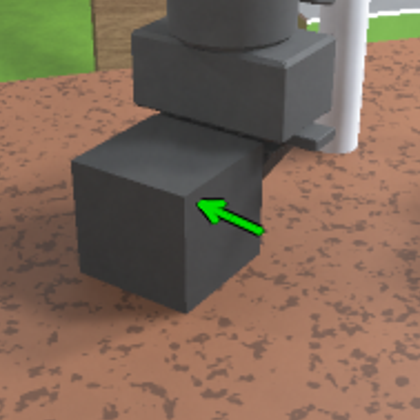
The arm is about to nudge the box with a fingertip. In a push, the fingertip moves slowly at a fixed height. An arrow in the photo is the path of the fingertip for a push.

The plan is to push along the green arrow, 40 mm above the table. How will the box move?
It slides along with almost no turn.
